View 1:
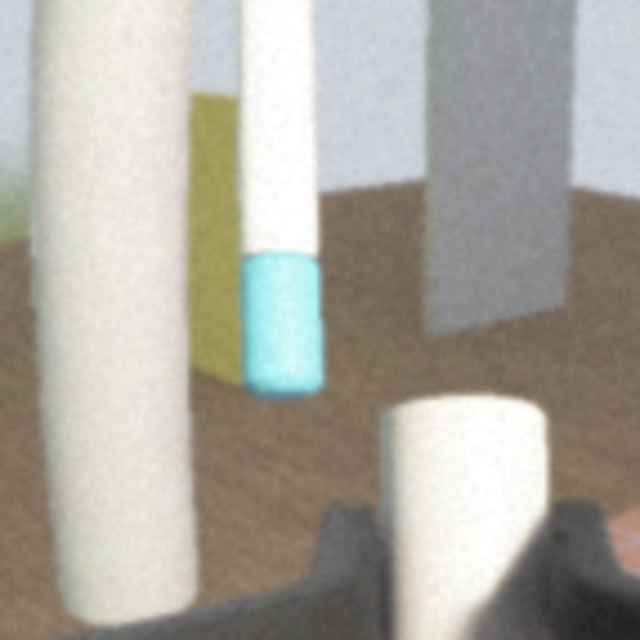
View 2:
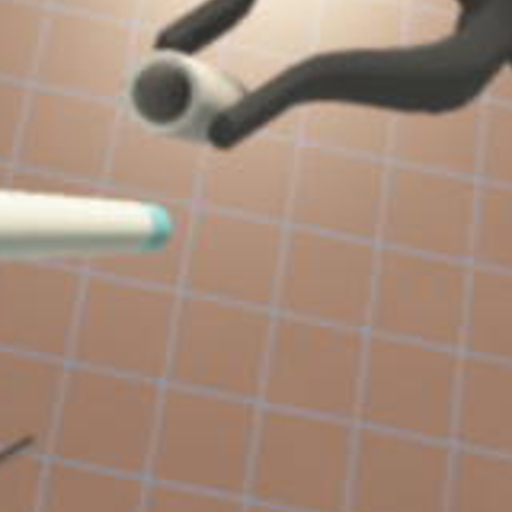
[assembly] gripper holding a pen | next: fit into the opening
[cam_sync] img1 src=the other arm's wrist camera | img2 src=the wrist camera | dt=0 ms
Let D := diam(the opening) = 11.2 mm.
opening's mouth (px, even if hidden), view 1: (461, 415)
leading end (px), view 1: (282, 393)
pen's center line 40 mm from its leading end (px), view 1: (273, 46)
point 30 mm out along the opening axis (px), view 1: (454, 116)
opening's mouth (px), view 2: (161, 92)
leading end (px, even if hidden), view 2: (148, 228)
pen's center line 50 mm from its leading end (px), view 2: (66, 227)
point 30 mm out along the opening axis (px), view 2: (107, 75)
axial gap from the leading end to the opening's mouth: 0.6 cm
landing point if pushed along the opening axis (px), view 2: (158, 228)
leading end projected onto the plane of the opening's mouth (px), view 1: (281, 451)
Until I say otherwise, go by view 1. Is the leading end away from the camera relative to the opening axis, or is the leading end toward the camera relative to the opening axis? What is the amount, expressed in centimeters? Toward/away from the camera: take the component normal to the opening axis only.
away, 1.7 cm
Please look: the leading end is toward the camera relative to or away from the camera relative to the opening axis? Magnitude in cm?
away, 1.7 cm
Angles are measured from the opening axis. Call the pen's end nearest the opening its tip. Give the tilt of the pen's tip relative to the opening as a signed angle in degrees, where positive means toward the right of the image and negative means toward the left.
+2°
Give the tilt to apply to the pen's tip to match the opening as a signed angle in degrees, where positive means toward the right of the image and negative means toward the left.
-2°
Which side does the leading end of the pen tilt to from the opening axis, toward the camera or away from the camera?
away
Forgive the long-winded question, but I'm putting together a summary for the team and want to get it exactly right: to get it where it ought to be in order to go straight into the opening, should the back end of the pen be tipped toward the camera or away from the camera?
Away
